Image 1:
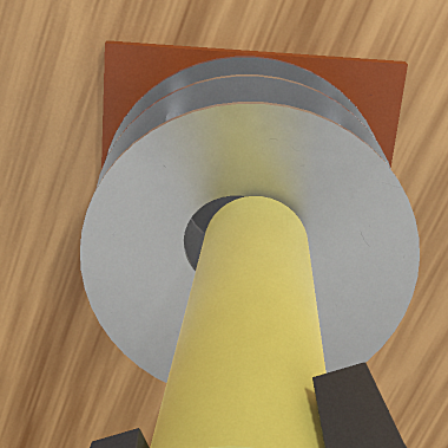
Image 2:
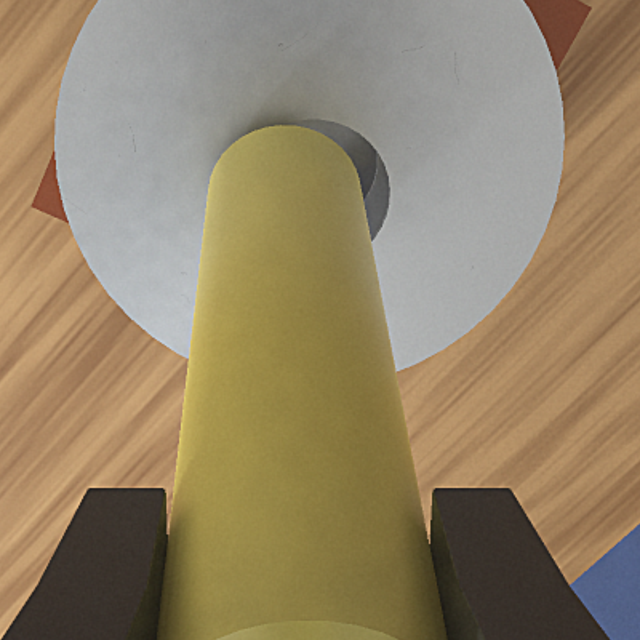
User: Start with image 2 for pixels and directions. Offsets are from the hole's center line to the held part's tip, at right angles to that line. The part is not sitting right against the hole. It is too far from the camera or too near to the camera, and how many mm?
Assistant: Too near to the camera, by 1.7 mm.

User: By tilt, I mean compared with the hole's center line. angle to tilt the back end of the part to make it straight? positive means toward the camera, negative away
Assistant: +10°

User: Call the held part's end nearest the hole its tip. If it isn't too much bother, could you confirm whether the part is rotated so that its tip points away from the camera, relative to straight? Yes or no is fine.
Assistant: No

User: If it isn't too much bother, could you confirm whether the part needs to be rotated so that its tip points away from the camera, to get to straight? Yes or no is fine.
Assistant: Yes

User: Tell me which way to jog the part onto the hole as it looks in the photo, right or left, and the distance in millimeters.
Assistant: Right, 6.0 millimeters
